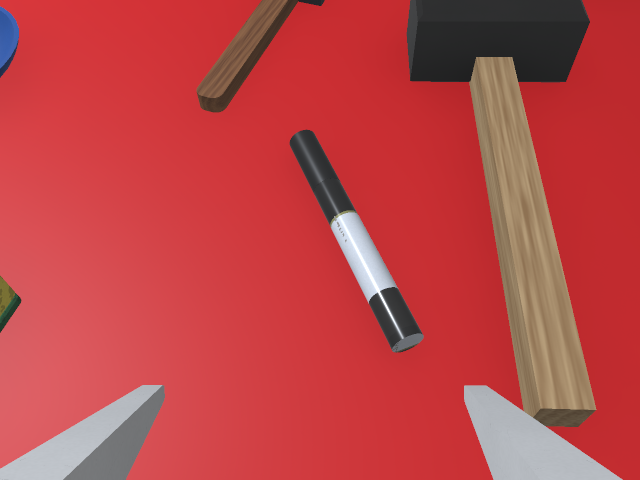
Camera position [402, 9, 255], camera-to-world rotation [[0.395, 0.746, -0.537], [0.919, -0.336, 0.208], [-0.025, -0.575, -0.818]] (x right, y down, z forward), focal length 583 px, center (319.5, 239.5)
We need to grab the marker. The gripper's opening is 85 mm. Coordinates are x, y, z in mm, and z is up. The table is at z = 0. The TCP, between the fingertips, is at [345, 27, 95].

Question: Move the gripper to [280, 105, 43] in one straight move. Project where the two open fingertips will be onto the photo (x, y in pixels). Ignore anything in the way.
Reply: [325, 236] and [517, 235]

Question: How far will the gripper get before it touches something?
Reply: All the way
